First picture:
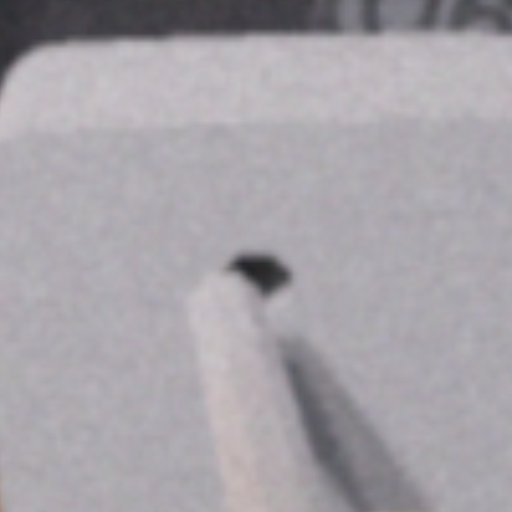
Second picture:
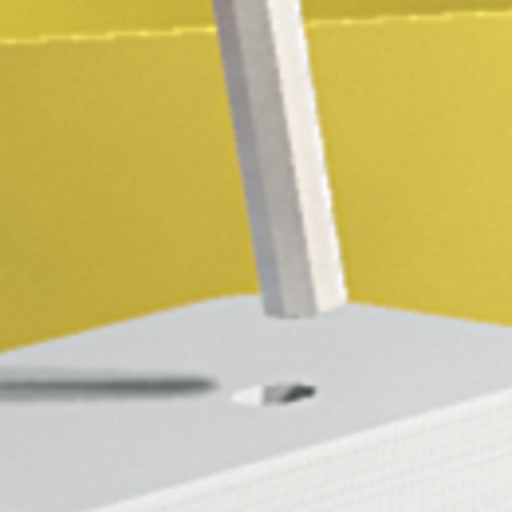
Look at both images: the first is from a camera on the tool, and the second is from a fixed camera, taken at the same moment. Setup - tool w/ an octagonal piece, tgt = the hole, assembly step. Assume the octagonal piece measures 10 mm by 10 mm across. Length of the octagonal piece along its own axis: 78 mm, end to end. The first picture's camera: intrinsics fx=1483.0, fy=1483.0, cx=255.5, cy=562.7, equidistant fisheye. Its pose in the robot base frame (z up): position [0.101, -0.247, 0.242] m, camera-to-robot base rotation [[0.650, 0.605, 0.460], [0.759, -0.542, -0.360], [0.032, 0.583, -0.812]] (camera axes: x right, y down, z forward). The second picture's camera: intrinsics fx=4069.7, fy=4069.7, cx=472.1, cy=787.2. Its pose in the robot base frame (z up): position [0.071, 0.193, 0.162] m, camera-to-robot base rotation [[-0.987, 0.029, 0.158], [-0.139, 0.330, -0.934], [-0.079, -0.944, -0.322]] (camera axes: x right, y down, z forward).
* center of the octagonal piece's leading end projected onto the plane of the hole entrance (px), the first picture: (223, 275)
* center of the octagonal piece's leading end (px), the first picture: (224, 306)
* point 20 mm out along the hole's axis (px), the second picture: (259, 238)
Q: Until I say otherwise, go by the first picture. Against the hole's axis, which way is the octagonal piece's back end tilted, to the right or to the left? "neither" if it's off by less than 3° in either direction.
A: right
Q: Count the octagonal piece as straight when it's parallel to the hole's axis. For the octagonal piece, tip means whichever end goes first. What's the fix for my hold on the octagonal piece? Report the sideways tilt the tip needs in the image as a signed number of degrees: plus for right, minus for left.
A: 5°
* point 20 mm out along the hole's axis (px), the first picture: (260, 348)
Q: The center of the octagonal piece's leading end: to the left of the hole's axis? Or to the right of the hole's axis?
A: left
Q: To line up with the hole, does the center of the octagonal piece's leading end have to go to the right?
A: yes
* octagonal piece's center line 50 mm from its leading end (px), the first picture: (273, 496)
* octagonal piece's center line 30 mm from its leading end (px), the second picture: (267, 74)
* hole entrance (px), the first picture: (256, 286)
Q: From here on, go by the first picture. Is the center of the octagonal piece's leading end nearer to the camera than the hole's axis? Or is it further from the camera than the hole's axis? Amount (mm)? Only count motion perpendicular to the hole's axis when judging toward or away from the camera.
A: nearer, 2.1 mm
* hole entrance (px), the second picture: (274, 394)
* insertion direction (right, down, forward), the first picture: [-0.03, -0.58, 0.81]
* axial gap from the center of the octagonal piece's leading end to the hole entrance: 10.6 mm
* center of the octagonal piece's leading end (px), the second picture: (305, 306)
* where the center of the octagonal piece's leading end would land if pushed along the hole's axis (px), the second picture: (312, 388)
